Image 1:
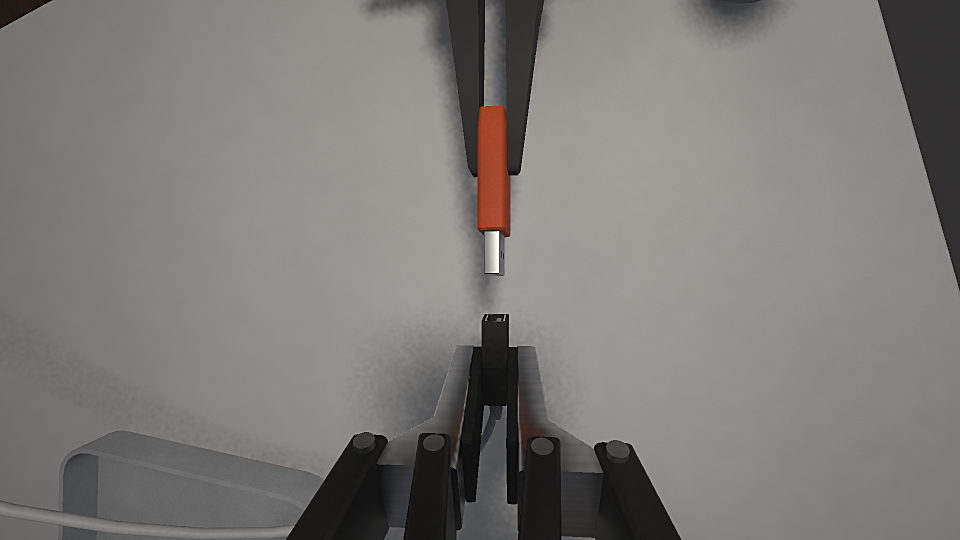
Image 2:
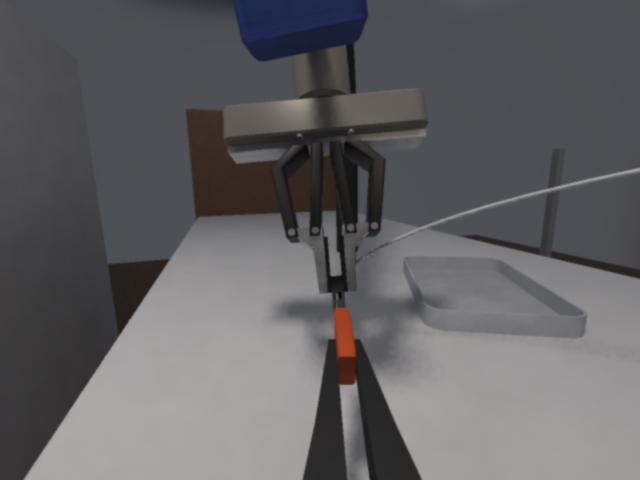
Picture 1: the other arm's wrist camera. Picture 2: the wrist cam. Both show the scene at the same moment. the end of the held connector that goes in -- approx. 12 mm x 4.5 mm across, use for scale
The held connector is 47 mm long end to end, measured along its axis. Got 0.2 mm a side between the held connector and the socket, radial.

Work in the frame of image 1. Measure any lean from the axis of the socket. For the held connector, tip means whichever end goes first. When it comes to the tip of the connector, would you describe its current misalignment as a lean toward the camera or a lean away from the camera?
Toward
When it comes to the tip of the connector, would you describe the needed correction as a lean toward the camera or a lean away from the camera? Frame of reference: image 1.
Away
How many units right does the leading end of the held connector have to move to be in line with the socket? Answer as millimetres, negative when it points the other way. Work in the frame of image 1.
0.3
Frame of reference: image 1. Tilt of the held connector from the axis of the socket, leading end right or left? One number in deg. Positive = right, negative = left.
0
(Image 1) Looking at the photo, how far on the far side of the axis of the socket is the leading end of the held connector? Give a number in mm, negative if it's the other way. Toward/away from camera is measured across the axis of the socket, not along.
-1.6
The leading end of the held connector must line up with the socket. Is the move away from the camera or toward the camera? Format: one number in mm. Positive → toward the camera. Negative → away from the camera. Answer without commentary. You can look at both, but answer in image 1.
-1.6
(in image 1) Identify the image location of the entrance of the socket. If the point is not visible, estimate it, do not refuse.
(495, 317)
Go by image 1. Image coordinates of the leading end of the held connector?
(494, 275)
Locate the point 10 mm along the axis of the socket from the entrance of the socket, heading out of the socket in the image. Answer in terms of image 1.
(495, 283)
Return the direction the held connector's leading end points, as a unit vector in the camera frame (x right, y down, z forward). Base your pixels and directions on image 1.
[0.00, 1.00, -0.06]
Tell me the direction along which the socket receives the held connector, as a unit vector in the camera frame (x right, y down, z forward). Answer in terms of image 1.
[0.01, 1.00, 0.05]
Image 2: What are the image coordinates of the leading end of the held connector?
(340, 308)
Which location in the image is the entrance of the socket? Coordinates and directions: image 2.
(338, 301)
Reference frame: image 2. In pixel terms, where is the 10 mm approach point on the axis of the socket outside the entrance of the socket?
(339, 308)
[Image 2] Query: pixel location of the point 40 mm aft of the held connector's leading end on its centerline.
(345, 359)
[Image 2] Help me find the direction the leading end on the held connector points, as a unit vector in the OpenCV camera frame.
[0.00, -0.35, 0.94]
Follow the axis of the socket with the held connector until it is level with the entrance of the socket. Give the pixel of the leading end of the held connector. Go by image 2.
(338, 298)
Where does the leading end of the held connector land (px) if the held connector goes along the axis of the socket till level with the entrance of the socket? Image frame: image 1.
(494, 318)
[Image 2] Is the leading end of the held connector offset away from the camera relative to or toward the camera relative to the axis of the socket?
toward
